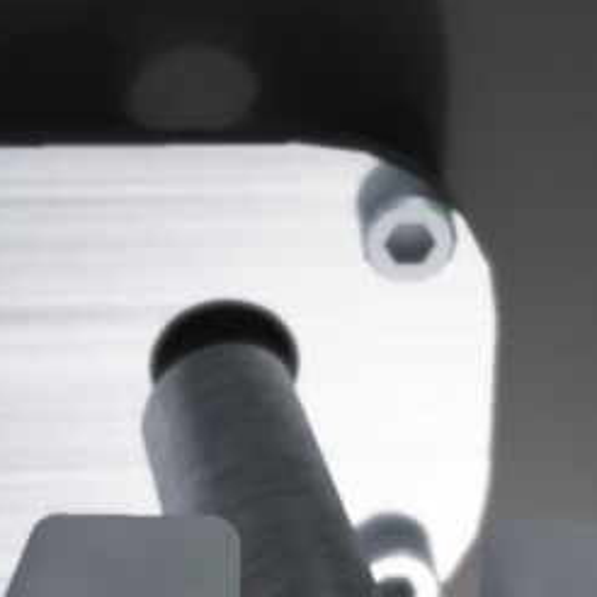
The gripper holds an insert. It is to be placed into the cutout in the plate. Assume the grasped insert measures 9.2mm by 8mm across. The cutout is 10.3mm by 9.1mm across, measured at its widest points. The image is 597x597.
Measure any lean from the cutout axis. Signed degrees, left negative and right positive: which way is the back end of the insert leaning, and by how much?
+13°
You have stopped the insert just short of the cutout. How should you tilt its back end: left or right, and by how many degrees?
Left, 13°
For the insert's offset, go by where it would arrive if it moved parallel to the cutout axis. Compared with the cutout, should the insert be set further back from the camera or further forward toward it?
Further back
